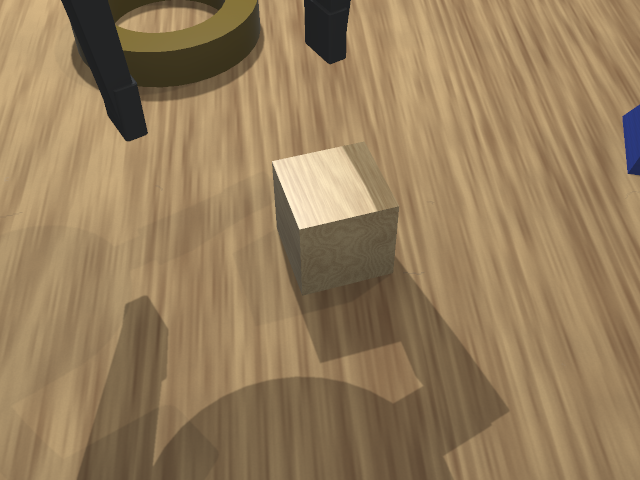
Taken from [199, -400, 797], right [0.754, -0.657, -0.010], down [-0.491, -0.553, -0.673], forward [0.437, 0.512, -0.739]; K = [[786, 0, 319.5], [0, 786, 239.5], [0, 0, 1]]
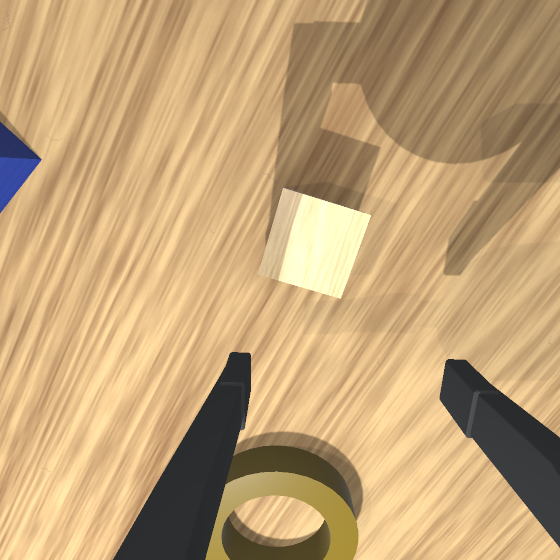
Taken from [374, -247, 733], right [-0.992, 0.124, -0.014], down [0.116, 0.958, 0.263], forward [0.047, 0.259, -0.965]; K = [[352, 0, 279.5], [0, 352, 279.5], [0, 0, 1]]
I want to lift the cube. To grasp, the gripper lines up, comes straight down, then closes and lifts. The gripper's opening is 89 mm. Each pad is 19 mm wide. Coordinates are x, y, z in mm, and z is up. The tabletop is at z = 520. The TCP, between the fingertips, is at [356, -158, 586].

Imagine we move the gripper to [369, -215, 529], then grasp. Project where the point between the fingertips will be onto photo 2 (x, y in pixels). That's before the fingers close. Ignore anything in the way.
[300, 239]

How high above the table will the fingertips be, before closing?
9 mm

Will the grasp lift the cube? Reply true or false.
true

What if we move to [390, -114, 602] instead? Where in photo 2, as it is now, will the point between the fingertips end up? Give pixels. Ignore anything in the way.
[285, 488]

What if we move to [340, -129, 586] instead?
[382, 424]
